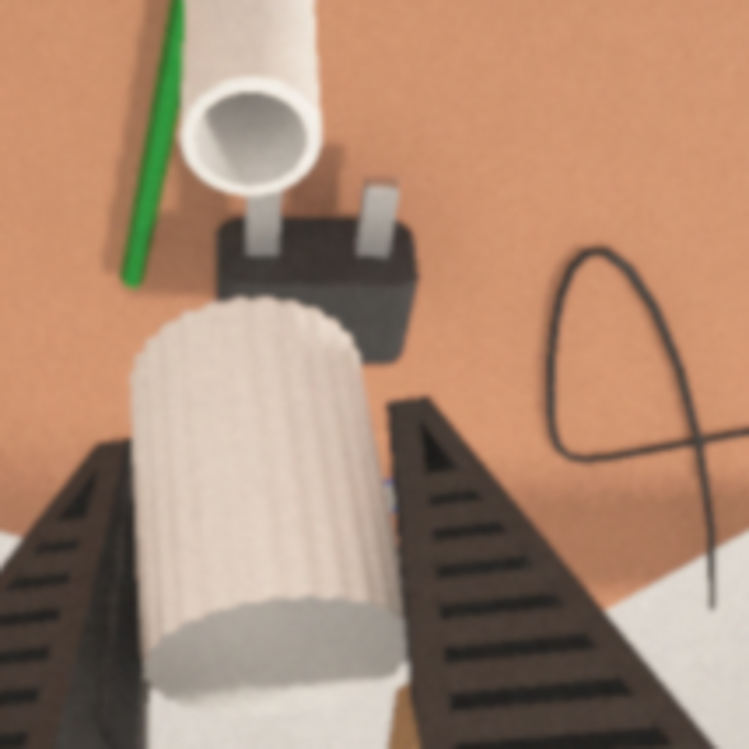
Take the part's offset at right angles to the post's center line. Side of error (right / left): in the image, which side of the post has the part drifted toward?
Left
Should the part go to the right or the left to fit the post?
It should go to the right.
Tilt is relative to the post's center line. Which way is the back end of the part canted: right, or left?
It's canted right.
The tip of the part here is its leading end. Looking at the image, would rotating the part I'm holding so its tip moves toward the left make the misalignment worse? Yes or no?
Yes
